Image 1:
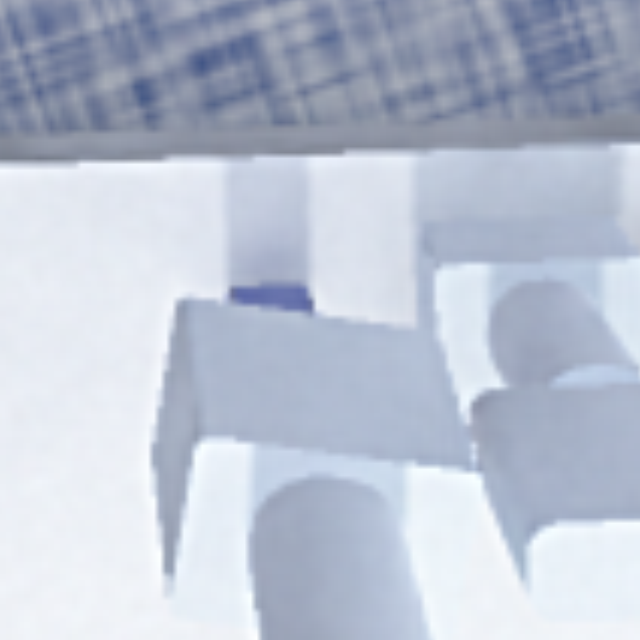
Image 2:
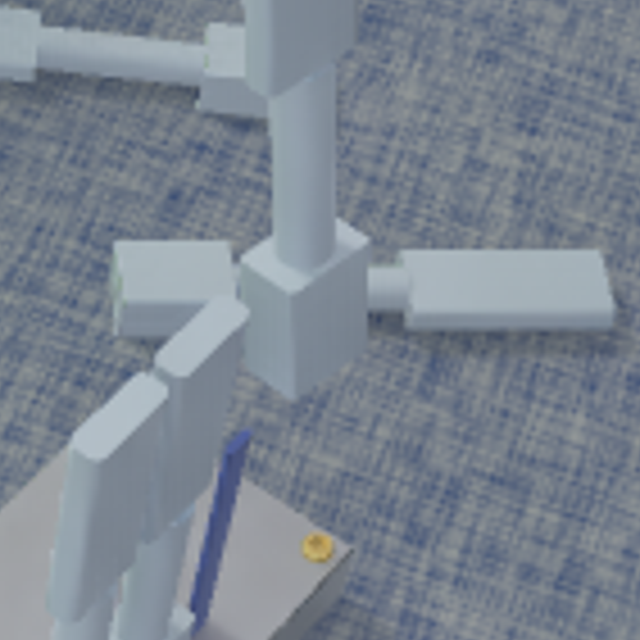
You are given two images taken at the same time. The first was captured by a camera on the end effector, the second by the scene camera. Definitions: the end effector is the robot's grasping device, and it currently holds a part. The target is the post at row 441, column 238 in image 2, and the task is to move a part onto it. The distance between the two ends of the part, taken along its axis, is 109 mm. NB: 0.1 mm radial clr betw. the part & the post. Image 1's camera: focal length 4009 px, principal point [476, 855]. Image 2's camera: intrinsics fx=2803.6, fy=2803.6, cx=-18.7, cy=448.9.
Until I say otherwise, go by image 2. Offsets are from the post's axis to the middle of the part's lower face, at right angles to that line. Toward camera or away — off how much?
2.2 mm toward the camera.
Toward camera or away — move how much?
2.2 mm away from the camera.
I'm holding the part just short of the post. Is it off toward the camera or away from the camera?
It's off toward the camera.
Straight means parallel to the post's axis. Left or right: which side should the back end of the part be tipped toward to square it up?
Right
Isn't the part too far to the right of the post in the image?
Yes
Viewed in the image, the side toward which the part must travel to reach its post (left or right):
Left
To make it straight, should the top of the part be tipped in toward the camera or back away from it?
It should be tipped 3 degrees in toward the camera.
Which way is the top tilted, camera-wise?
Away from the camera.
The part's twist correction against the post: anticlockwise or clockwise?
The twist correction is anticlockwise.
